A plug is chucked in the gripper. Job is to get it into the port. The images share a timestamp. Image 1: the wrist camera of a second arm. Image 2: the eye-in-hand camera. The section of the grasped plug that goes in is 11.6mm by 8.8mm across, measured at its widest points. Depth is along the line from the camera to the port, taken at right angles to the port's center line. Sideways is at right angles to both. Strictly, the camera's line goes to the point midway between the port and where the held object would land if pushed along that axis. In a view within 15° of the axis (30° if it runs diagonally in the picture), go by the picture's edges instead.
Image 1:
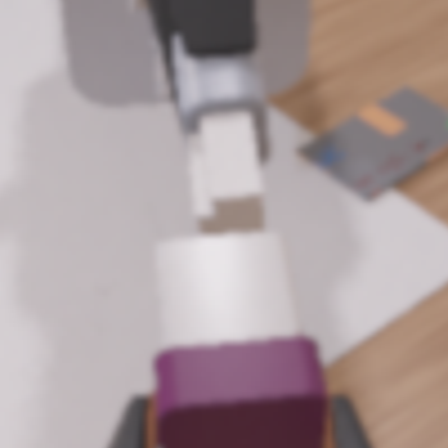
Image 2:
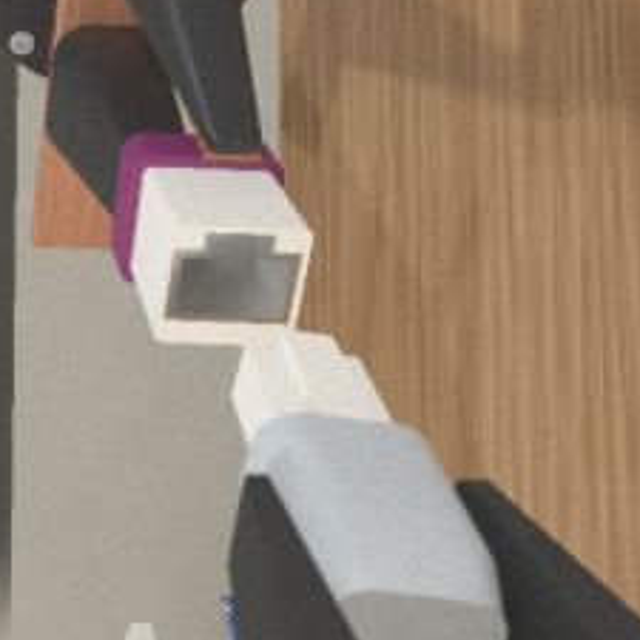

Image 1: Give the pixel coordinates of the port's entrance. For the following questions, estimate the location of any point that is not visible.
(221, 279)
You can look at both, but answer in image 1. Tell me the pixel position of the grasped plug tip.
(239, 224)
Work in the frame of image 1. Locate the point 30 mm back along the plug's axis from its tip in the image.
(217, 67)
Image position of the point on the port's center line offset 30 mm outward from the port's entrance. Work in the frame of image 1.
(199, 113)
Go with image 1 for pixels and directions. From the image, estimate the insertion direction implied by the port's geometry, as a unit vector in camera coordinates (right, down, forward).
[0.10, 0.74, -0.66]
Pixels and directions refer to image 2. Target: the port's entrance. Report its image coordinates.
(231, 287)
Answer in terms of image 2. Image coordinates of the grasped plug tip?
(293, 375)
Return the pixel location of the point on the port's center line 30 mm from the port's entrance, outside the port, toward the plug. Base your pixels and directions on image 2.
(313, 451)
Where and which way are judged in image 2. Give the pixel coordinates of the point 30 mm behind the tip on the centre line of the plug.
(382, 581)
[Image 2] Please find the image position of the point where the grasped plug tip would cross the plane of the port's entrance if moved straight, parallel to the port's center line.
(262, 315)
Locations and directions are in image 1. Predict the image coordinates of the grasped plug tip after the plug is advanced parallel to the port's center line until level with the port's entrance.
(250, 297)
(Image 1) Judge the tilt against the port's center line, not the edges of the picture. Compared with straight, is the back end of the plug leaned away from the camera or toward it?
Toward the camera
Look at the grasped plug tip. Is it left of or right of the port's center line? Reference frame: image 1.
right
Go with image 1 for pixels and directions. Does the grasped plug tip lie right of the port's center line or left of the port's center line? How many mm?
right, 3.2 mm
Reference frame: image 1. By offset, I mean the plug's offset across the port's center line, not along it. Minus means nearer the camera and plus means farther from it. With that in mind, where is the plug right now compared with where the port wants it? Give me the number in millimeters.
+4.3 mm
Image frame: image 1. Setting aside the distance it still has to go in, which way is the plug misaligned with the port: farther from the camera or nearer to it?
Farther
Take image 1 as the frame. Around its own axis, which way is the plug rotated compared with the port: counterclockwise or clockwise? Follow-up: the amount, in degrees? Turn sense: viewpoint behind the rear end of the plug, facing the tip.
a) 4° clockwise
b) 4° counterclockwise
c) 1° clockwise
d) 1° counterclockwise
a
